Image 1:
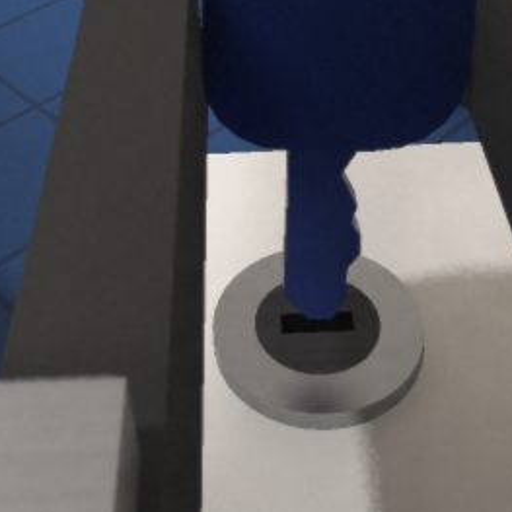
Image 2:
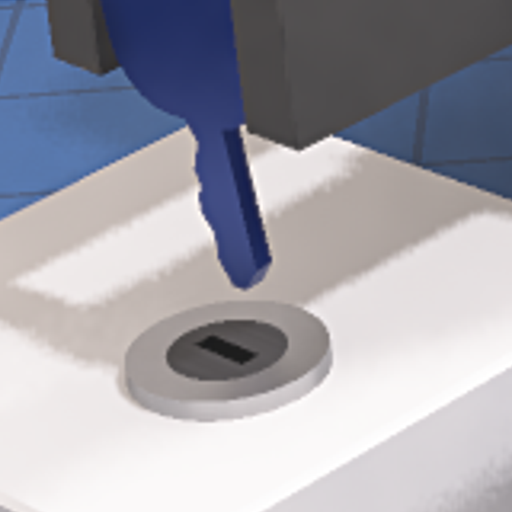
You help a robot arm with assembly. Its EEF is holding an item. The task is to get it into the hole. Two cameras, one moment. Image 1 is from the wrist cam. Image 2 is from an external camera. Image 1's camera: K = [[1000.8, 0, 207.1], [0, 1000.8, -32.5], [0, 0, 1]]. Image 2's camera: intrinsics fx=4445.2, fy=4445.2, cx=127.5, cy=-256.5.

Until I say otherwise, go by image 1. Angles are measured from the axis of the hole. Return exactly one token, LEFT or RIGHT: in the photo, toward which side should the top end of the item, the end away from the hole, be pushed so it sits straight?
LEFT

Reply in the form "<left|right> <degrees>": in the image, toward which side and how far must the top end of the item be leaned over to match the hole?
left 3

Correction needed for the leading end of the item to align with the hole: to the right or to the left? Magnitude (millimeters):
0.2 mm left

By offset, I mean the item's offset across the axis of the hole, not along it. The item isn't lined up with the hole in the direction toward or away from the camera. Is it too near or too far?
Too near

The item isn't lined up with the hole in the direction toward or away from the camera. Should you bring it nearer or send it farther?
Farther

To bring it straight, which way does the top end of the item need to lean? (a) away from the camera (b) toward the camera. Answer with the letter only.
b
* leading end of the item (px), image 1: (319, 310)
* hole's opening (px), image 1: (317, 322)
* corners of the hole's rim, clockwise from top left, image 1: (280, 314), (352, 311), (355, 331), (281, 334)
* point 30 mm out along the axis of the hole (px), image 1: (312, 97)
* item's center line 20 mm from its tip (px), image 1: (328, 147)
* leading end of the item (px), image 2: (247, 283)
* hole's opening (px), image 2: (226, 350)
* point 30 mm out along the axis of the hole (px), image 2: (190, 103)
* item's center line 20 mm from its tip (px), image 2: (207, 121)
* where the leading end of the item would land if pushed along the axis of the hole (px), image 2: (255, 334)
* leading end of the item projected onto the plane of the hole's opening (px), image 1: (320, 354)

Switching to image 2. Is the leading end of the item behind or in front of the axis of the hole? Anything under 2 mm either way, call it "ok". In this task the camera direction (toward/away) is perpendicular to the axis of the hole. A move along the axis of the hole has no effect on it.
behind
